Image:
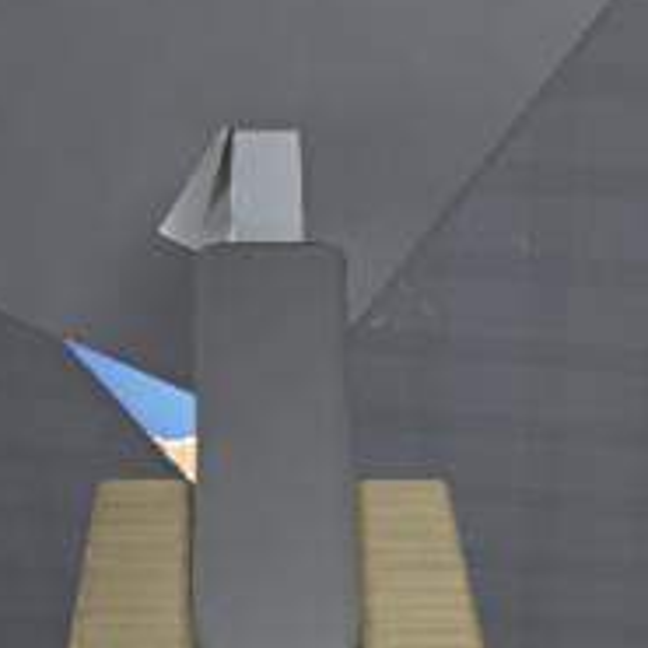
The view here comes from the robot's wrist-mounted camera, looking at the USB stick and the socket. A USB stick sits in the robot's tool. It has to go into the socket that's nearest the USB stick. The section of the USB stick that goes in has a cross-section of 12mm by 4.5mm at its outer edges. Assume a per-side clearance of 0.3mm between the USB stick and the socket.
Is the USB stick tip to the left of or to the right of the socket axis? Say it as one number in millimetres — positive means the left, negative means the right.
-2.8
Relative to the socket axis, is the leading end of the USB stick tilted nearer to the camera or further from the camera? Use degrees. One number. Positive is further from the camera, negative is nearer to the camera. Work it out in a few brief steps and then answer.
If it were straight, the USB stick would be seen about 46° from end-on
It's seen about 48° from end-on
Its rear end leans 48 - 46 = 2° further from the camera, so its leading end points nearer to the camera
Answer: -2
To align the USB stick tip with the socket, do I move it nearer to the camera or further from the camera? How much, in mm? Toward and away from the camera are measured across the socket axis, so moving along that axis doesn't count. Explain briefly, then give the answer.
Leading end at (264, 189), socket at (222, 195)
Gap along the axis ≈ 2.5 mm
Pushed straight in, it lands at (271, 164)
Its miss has a component of 42.9 px nearer to the camera
Scale that way ≈ 10.03 px/mm
Offset = 42.9 / 10.03 = 4.3 mm
Answer: Further, 4.3 mm
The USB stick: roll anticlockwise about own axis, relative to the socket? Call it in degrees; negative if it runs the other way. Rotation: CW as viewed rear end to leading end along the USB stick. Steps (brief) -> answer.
Across its leading end, its midline runs from (232, 189) to (296, 189)
Matched to the socket, that would run from (235, 180) to (293, 197)
So it's rolled about 23° anticlockwise
Answer: 23
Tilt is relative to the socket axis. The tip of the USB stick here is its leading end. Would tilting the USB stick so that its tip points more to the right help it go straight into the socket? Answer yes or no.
yes
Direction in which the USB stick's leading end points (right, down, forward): [0.00, -0.87, 0.50]
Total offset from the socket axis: 5.1 mm
